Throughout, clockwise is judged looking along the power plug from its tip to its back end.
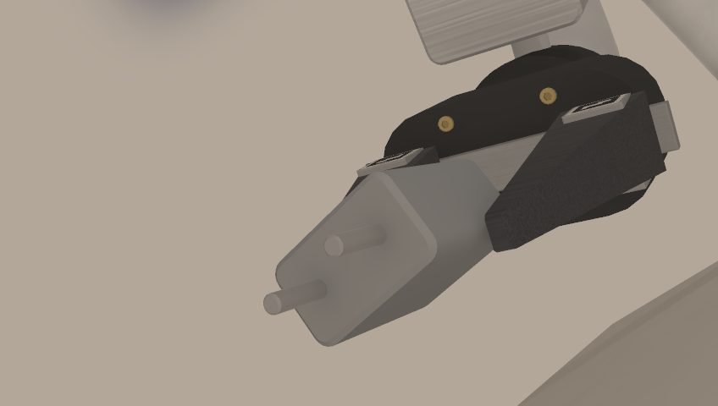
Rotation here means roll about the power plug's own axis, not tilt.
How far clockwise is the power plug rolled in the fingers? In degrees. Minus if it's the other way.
-26.4
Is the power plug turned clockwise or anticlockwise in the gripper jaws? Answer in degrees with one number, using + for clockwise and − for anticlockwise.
-26.4
